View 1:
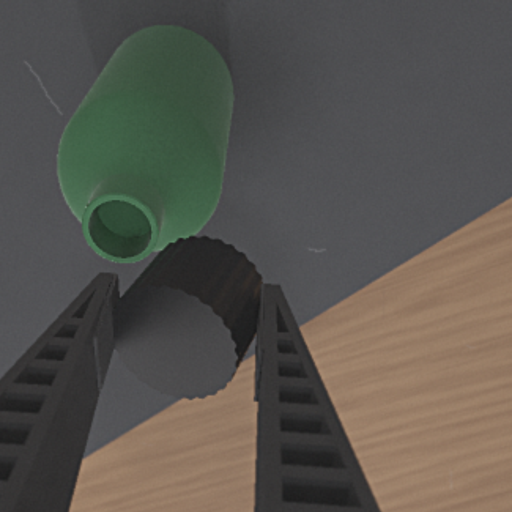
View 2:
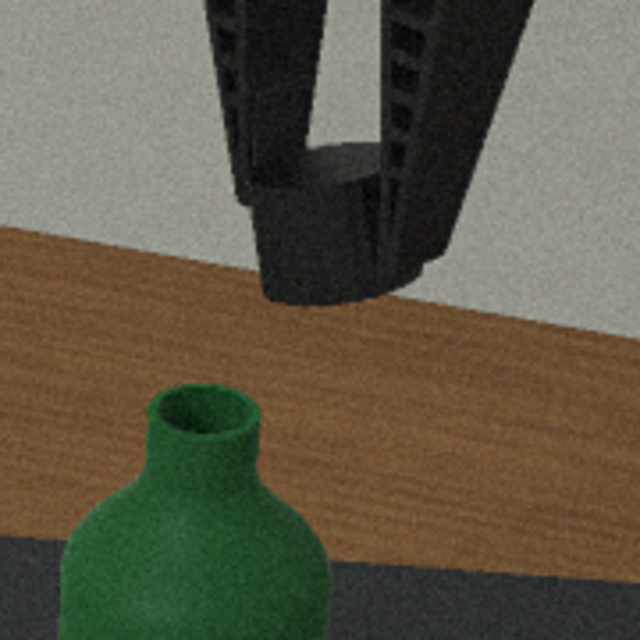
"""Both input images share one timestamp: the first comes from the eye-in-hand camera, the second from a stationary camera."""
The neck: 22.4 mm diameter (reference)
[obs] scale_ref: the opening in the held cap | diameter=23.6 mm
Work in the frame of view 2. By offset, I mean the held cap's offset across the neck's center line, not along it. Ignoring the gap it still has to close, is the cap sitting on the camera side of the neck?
Yes

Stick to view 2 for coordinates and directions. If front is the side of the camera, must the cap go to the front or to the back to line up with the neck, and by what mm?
To the back, 15.2 mm.

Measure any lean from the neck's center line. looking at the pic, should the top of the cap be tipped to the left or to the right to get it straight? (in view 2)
right

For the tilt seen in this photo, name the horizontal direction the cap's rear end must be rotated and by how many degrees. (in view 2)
Right, 12°

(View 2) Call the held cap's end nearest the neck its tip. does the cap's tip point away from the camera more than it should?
no

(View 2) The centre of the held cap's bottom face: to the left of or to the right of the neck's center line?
Right

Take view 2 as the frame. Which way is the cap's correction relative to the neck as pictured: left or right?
Left
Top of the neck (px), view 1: (120, 230)
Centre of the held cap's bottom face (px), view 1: (208, 292)
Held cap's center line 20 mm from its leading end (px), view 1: (176, 339)
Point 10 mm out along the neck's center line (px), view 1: (113, 247)
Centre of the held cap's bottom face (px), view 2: (342, 281)
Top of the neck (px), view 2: (204, 410)
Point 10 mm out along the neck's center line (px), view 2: (206, 366)
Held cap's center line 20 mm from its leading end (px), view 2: (327, 178)
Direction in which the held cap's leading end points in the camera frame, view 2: [0.20, 0.93, 0.31]
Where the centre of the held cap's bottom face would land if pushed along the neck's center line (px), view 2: (328, 457)
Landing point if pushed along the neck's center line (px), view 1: (218, 218)

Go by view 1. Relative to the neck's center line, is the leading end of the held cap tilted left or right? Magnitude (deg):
Right, 16°

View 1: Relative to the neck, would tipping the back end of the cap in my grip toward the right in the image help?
Yes

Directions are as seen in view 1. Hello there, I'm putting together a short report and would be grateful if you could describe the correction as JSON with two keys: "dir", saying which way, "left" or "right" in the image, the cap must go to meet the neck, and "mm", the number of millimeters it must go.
{"dir": "left", "mm": 26.1}

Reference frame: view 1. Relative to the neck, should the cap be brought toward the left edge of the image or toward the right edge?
It should be brought toward the left edge.
